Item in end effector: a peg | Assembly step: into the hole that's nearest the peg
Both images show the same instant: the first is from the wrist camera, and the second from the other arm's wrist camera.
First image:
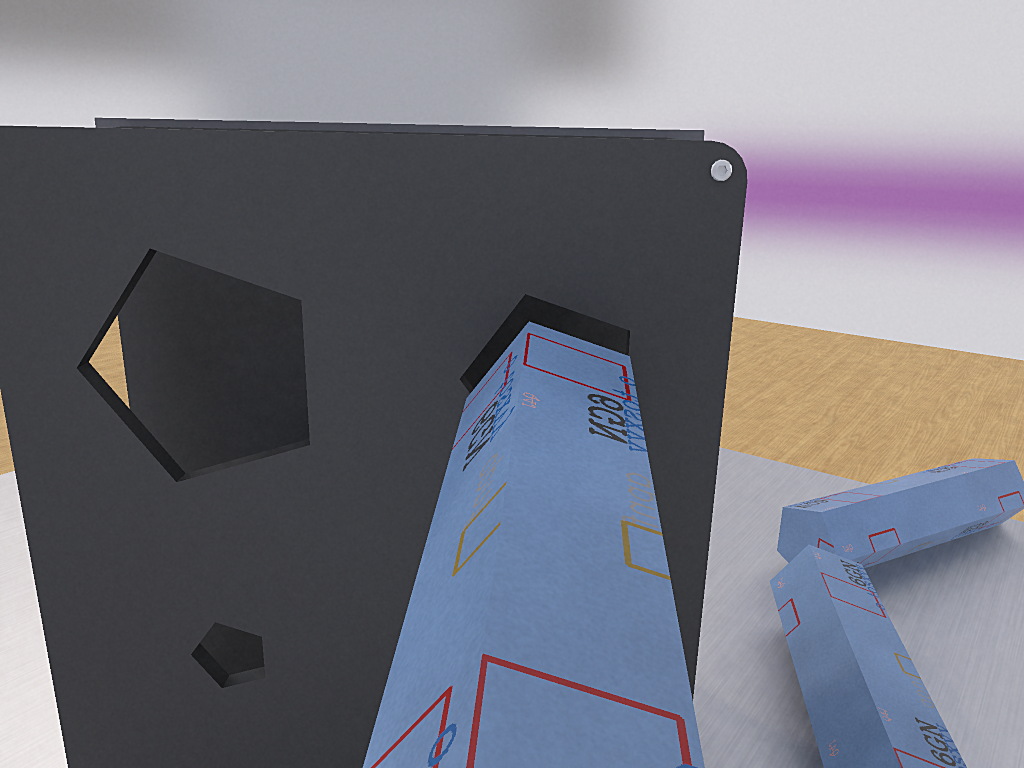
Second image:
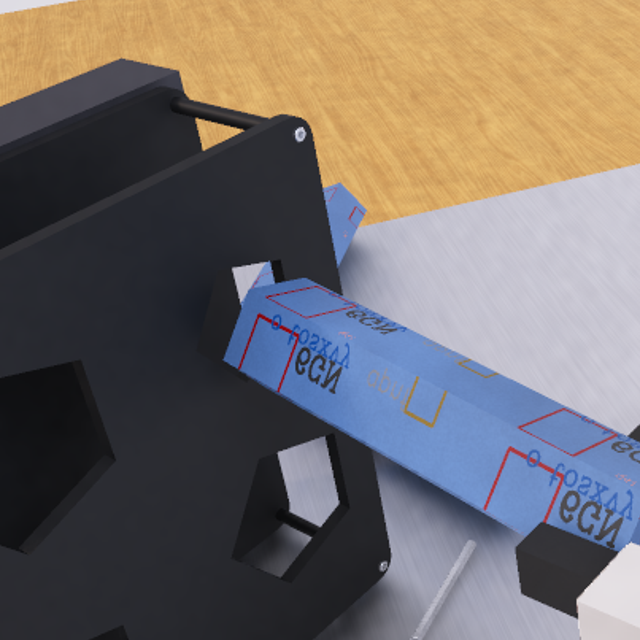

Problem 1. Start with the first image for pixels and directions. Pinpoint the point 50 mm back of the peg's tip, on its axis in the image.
(548,542)
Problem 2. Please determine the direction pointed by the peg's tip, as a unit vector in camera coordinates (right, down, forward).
[0.07, -0.40, 0.91]
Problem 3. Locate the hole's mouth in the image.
(551,381)
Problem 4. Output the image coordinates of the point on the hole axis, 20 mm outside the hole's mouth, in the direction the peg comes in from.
(553,412)
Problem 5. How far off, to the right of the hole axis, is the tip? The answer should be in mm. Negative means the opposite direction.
0
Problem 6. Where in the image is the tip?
(554,402)
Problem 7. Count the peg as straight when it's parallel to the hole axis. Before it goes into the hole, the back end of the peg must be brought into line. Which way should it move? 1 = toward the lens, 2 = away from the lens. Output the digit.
1
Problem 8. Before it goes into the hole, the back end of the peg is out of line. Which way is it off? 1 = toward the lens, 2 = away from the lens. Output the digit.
2
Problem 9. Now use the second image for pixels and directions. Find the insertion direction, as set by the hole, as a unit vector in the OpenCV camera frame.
[-0.78, -0.29, 0.55]
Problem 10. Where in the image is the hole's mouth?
(248,318)
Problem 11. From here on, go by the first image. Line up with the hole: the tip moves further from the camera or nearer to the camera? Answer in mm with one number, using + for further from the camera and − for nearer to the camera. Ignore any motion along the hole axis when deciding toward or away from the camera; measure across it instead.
-2
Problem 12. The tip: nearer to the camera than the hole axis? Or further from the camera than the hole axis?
further
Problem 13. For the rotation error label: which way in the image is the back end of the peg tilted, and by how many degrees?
Left, 2°
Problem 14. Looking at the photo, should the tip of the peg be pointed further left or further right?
It should be pointed further left.
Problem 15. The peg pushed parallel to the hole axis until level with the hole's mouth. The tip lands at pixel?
(553,388)
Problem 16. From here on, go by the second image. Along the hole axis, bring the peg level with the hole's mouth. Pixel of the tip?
(250,322)
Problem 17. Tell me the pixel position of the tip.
(271,330)
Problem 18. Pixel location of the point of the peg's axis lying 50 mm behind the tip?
(400,399)
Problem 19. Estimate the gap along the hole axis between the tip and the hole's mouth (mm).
9 mm
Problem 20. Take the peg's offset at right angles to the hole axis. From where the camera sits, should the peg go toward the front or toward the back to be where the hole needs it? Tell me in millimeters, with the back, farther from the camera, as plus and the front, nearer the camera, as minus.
-1 mm
